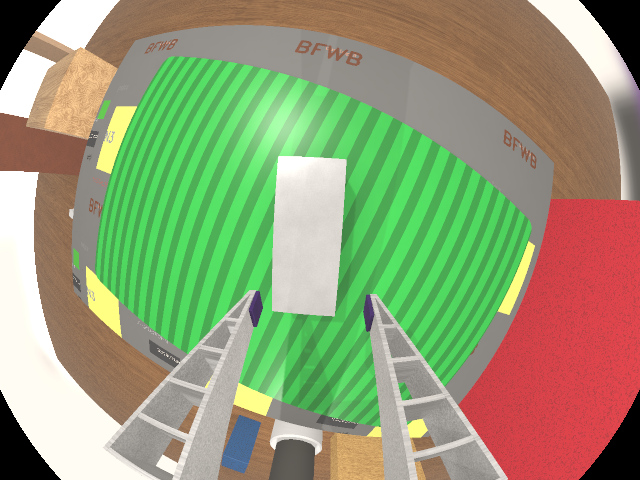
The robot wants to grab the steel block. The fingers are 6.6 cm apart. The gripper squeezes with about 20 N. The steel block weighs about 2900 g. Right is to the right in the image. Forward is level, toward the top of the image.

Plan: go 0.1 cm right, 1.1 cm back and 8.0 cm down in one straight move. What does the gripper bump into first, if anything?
The steel block
